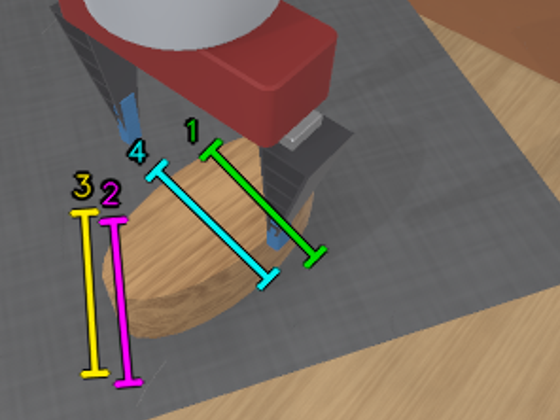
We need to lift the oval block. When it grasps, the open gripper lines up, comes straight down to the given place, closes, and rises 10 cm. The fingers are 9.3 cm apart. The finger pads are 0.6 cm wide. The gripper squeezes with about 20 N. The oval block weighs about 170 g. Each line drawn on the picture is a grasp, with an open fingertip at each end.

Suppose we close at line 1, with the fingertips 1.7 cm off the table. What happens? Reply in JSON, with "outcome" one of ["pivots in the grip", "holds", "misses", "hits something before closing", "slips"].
{"outcome": "holds"}
